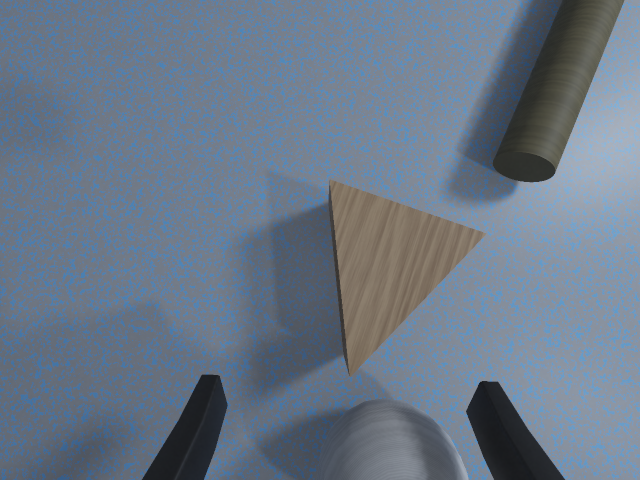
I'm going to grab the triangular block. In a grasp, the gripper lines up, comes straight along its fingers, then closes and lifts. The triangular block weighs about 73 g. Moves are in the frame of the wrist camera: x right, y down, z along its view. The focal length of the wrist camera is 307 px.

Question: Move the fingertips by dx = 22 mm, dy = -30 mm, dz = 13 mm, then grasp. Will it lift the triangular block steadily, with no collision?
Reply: No.

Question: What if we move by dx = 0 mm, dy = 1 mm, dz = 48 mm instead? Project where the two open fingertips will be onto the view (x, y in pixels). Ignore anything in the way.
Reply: [251, 350] and [428, 354]

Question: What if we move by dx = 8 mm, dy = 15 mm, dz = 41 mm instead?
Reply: [263, 381] and [448, 386]

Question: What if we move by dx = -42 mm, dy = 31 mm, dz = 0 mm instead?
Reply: [116, 469] and [363, 476]
